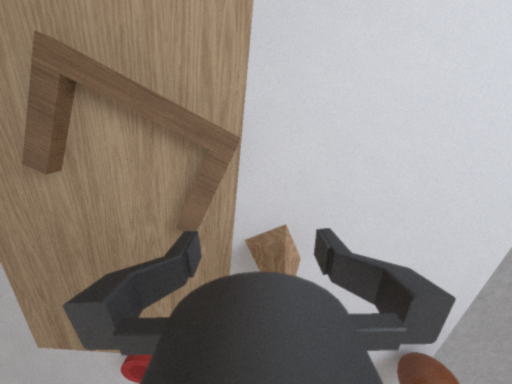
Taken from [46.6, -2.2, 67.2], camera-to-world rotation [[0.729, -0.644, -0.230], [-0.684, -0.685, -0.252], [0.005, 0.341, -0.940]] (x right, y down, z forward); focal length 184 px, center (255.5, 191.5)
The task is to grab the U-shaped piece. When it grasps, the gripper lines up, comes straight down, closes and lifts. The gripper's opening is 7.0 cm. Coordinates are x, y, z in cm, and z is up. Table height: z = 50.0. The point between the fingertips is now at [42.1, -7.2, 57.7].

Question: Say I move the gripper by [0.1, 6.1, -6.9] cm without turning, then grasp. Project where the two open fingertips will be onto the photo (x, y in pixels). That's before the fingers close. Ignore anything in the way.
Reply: [170, 153] and [249, 152]

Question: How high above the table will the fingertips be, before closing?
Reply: 0.8 cm

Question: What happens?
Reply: It's held firmly, and lifts cleanly.

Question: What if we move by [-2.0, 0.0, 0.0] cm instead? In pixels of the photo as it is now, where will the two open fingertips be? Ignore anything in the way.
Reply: [179, 261] and [289, 259]

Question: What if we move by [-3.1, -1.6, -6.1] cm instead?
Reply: [209, 235] and [280, 233]

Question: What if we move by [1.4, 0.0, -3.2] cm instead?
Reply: [224, 208] and [316, 206]

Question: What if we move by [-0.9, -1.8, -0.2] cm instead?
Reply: [212, 267] and [318, 265]
